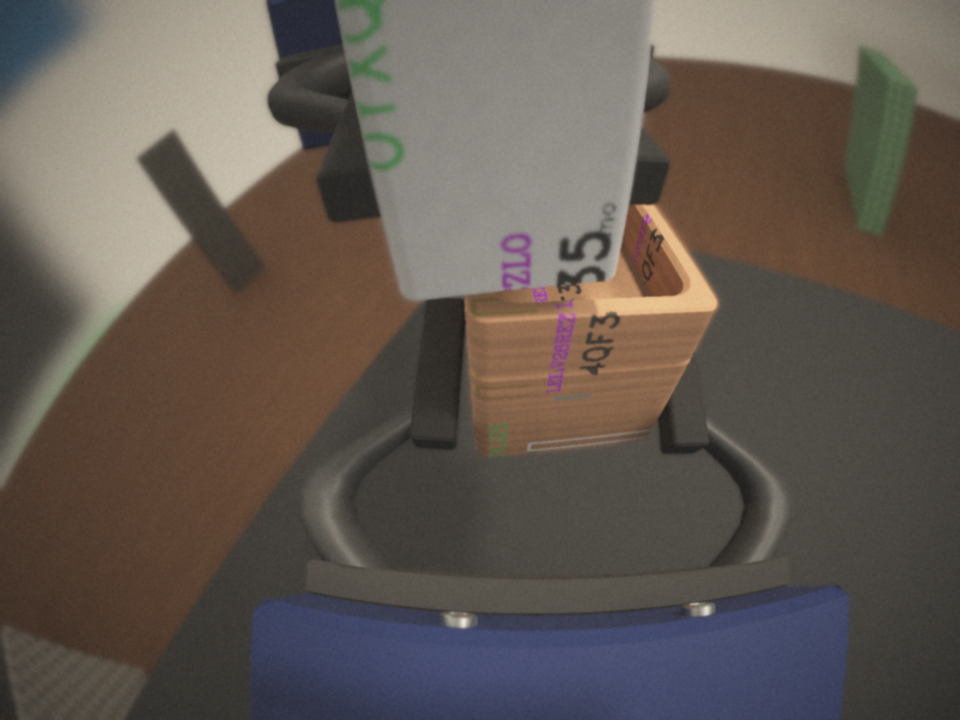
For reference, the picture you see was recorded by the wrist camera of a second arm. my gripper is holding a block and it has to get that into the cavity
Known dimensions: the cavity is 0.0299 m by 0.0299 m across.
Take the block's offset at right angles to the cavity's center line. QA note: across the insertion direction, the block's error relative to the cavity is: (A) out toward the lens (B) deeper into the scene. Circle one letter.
A

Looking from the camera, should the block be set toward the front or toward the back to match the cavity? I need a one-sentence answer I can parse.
It should be set toward the back.

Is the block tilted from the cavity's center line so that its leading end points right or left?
Right
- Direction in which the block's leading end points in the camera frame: [0.05, 0.62, 0.78]
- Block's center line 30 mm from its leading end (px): [488, 8]

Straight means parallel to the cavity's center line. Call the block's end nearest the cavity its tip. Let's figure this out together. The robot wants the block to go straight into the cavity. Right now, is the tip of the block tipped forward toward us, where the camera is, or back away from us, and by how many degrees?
Back away from us, 2 degrees.

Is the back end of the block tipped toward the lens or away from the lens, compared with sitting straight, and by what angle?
Toward the lens, 2°
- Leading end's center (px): [498, 227]
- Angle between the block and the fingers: 86°

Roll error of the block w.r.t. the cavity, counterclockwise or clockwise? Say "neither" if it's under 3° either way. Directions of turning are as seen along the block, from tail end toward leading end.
neither

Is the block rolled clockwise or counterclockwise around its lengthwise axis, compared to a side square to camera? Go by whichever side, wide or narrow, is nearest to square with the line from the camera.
Counterclockwise
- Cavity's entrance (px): [575, 234]
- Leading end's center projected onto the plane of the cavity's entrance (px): [498, 259]
